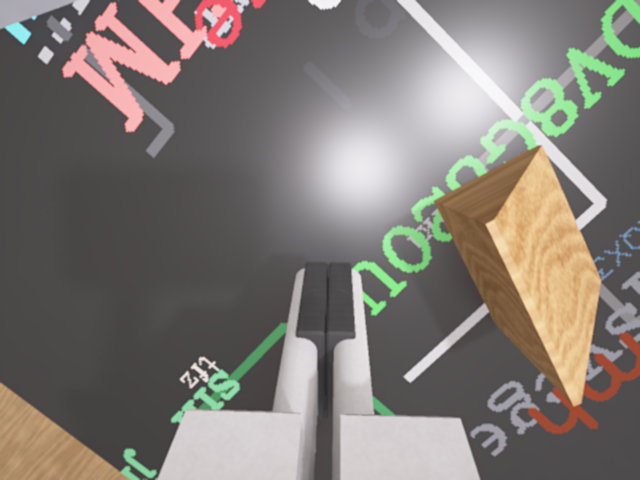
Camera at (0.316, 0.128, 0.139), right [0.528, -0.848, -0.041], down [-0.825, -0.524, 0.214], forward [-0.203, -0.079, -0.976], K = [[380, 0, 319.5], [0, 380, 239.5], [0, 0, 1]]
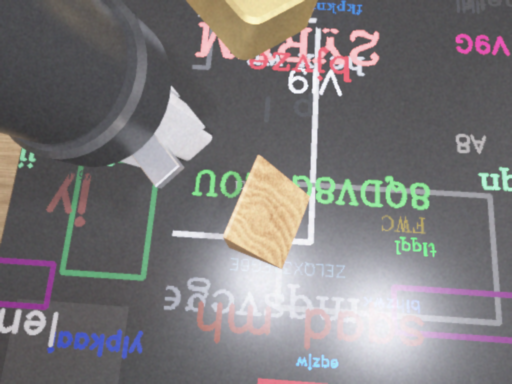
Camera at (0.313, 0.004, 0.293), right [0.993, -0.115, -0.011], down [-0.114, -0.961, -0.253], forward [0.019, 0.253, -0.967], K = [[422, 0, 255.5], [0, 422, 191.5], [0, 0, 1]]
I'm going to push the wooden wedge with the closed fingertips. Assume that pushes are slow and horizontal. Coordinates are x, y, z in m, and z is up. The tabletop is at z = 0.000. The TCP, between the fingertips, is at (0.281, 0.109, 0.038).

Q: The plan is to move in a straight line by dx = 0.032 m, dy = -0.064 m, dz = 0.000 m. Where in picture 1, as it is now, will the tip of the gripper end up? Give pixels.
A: (586, 328)

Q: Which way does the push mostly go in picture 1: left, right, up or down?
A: right

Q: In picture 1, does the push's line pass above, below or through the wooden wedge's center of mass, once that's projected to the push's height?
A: Below it

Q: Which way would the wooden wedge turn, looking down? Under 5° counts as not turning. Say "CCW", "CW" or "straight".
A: CCW

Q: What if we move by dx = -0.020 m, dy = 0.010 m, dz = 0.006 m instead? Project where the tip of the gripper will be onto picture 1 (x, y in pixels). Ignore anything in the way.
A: (258, 350)

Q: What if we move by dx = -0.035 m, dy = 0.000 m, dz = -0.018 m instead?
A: (274, 363)
